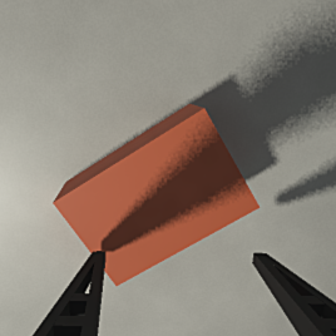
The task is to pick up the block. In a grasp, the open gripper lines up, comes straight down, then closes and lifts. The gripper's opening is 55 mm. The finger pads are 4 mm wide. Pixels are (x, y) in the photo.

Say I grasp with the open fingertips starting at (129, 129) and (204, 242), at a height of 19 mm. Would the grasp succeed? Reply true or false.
true
